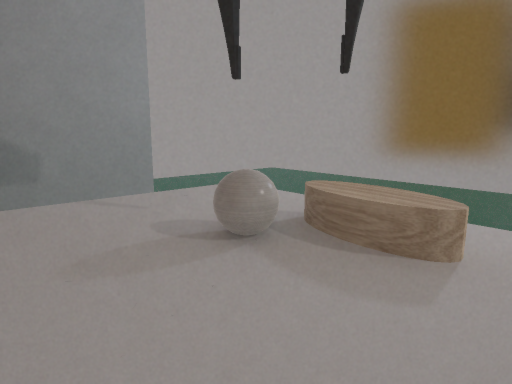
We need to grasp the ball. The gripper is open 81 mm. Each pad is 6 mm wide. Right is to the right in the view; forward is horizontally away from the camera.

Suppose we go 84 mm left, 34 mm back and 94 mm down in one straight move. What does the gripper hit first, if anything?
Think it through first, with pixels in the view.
Path of the gripper's tip: (287, 76) to (174, 203)
Height above the table: 117 mm to 23 mm
After 100 mm, a finger hits the ball at (255, 173).
Answer: The ball
